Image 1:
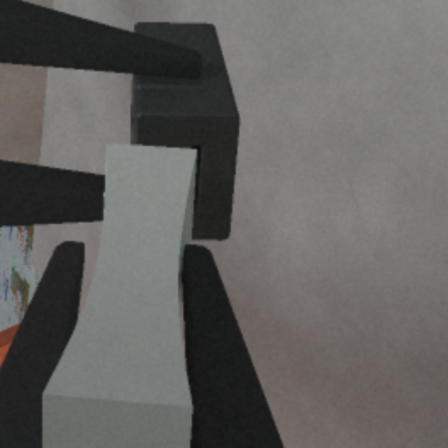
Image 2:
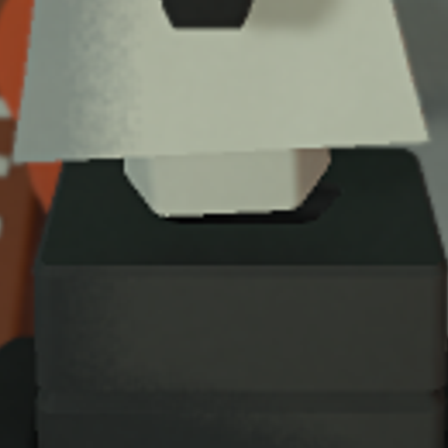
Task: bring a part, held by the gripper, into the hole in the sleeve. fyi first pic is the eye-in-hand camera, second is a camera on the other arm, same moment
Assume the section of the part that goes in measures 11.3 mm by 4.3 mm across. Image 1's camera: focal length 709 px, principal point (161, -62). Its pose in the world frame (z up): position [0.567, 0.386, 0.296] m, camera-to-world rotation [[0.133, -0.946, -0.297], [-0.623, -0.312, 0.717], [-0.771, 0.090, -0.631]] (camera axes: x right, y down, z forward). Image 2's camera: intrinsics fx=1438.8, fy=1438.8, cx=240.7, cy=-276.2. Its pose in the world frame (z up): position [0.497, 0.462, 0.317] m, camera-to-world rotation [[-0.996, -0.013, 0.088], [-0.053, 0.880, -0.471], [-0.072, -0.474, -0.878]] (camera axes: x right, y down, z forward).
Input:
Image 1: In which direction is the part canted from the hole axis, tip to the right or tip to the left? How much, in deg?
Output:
right, 5°
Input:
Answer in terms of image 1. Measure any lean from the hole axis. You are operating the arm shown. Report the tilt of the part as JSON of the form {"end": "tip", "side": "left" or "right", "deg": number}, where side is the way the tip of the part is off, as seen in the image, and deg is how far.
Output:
{"end": "tip", "side": "right", "deg": 5}
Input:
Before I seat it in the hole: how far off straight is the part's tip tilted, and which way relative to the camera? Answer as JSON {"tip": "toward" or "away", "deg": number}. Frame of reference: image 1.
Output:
{"tip": "away", "deg": 4}
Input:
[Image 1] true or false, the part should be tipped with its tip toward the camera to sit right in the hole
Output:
true
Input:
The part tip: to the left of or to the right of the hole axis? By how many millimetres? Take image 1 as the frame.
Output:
left, 5 mm
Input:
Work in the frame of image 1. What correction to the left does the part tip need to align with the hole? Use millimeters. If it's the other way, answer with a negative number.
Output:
-5
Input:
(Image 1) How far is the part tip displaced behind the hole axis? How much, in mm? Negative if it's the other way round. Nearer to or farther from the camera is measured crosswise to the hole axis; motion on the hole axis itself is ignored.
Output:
-1
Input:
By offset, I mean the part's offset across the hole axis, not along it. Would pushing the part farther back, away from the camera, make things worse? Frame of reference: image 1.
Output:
No
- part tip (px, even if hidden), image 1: (151, 188)
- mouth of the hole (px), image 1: (184, 180)
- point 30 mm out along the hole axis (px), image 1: (205, 357)
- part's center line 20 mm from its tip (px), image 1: (139, 291)
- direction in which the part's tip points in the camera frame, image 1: [0.06, -0.25, 0.97]
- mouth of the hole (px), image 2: (241, 201)
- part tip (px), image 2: (227, 191)
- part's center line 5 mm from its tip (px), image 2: (222, 107)
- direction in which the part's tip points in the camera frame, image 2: [0.06, 0.97, 0.24]
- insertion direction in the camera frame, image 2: [0.00, 0.99, 0.14]
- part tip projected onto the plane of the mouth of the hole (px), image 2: (227, 244)
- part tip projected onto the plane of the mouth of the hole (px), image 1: (150, 175)
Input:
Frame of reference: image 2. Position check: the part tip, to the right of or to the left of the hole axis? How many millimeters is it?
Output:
left, 1 mm
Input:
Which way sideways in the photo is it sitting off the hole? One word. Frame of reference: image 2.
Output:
left
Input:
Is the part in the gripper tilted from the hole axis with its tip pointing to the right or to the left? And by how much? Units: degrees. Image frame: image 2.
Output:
right, 3°
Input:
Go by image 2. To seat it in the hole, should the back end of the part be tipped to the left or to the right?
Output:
right
